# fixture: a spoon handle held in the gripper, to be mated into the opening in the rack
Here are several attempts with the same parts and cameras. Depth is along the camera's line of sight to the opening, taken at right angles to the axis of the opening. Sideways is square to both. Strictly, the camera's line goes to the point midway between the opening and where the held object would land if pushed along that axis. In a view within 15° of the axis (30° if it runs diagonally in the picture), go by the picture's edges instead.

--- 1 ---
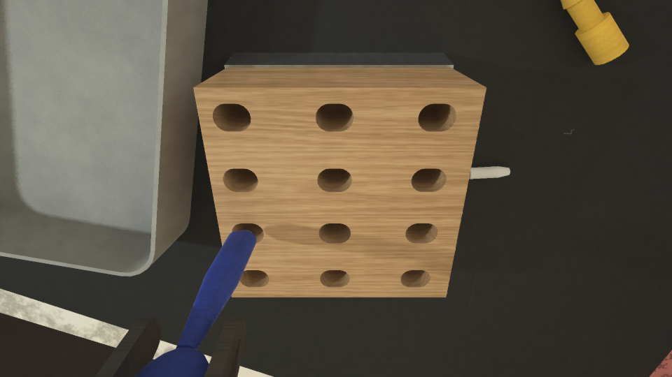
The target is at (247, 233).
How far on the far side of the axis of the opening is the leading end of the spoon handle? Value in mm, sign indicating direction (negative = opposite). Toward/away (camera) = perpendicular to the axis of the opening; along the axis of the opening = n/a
-5
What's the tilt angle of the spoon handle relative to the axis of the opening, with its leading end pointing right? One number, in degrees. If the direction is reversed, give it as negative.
+3
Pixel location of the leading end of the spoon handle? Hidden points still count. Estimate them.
(244, 235)

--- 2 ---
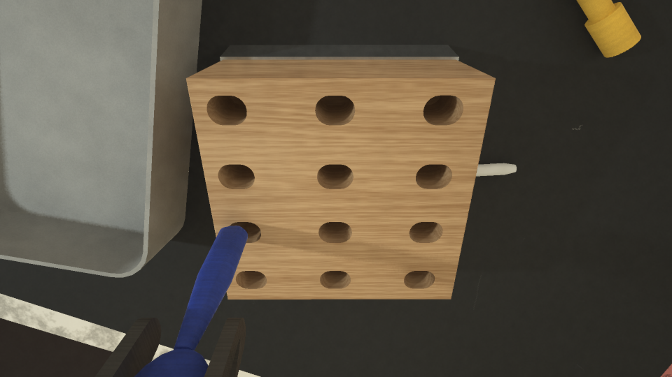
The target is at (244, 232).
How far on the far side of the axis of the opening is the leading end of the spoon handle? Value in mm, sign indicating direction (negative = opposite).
0
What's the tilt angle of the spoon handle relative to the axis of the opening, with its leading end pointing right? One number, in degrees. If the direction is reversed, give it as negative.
0
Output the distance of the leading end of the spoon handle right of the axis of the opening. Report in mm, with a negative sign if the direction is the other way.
-5
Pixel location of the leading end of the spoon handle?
(235, 230)

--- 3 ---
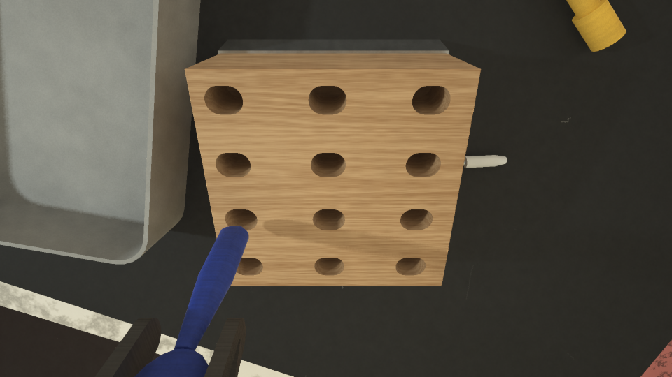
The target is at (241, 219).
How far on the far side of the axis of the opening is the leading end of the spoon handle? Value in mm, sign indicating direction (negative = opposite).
0
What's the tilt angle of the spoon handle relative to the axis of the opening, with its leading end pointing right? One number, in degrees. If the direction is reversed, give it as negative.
0
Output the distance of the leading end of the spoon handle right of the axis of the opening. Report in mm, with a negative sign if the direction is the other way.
0
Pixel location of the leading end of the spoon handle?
(236, 230)

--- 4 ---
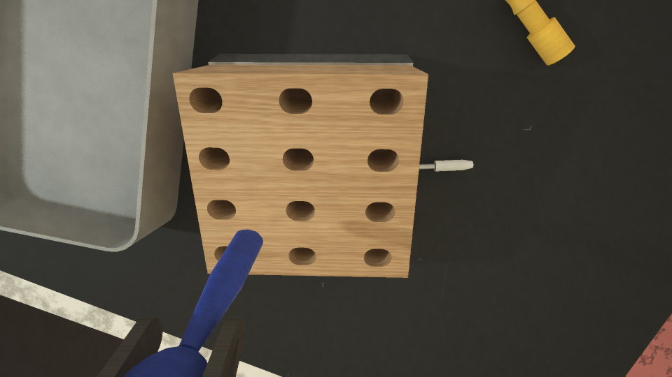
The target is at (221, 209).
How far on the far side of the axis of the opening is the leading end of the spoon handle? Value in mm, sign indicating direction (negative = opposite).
-14
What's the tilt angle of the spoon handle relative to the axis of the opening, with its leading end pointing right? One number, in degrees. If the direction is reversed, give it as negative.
+2
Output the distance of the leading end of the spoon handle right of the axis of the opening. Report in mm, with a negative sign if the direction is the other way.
+21
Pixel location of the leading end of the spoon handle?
(251, 235)

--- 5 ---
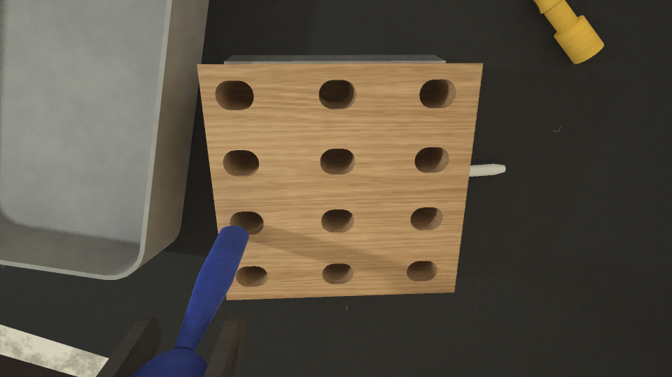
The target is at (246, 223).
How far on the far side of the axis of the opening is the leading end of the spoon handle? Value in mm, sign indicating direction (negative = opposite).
+5
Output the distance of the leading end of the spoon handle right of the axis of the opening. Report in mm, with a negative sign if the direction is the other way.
-3
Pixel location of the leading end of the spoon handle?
(236, 230)

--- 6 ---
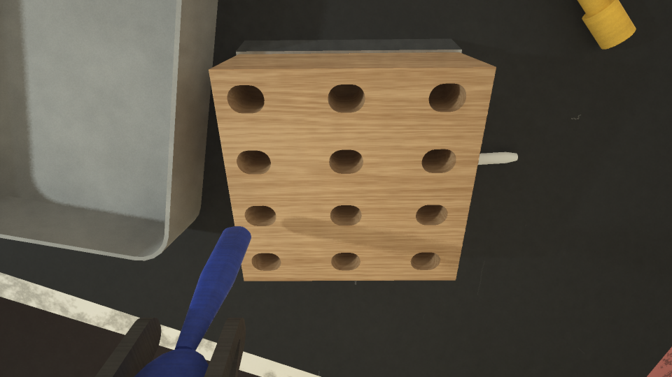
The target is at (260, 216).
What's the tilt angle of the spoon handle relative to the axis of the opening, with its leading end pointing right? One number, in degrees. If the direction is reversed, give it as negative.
+1
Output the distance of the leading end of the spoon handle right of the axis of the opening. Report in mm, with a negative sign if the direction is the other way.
-7
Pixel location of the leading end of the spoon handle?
(238, 231)

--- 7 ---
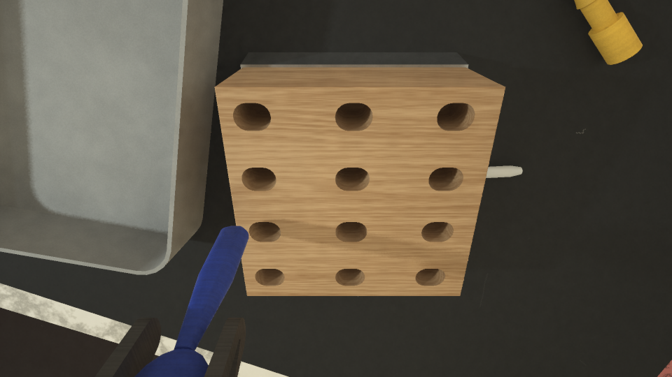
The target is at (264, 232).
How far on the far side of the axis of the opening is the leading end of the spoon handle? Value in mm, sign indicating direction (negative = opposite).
-2
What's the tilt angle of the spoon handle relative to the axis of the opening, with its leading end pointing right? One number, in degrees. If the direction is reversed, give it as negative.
0
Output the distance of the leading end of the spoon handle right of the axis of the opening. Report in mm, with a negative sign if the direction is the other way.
-14
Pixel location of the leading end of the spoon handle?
(236, 230)

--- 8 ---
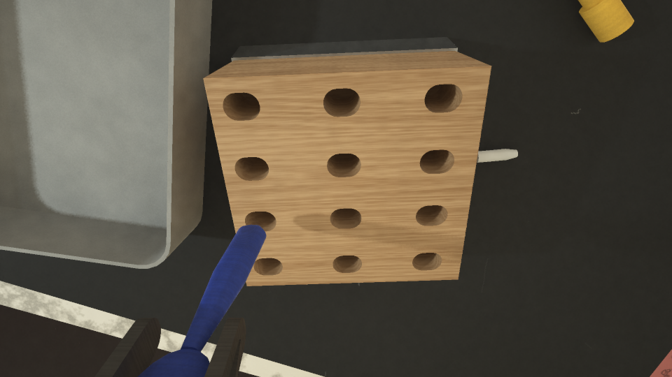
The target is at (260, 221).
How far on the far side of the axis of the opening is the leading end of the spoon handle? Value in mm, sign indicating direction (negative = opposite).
-4
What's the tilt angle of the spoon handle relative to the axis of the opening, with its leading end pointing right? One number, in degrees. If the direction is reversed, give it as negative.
+5
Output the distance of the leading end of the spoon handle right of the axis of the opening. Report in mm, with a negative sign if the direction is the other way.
-2
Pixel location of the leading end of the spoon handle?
(254, 229)
